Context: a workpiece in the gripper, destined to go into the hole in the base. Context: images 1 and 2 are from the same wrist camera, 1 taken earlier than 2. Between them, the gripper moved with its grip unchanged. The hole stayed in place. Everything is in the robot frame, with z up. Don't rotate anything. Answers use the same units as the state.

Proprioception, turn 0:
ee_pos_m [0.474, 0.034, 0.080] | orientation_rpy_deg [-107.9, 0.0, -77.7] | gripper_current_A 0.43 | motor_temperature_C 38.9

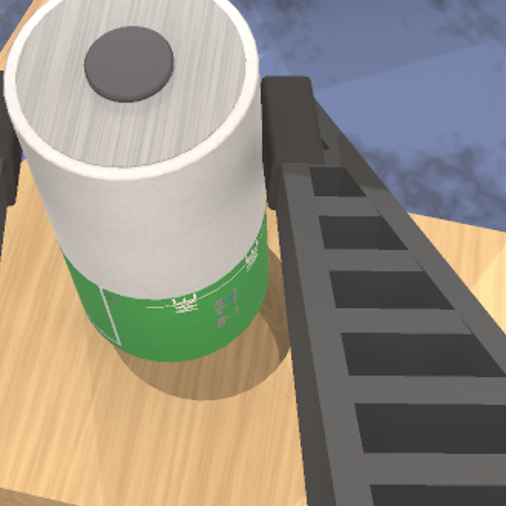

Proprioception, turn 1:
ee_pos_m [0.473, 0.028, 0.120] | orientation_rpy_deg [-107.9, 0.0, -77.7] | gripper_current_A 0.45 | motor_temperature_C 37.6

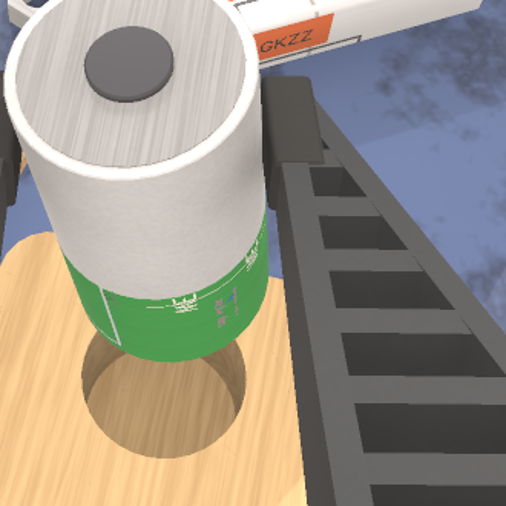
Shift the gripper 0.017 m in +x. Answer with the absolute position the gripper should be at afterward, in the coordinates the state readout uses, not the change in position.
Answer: [0.490, 0.028, 0.120]
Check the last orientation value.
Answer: [-107.9, 0.0, -77.7]
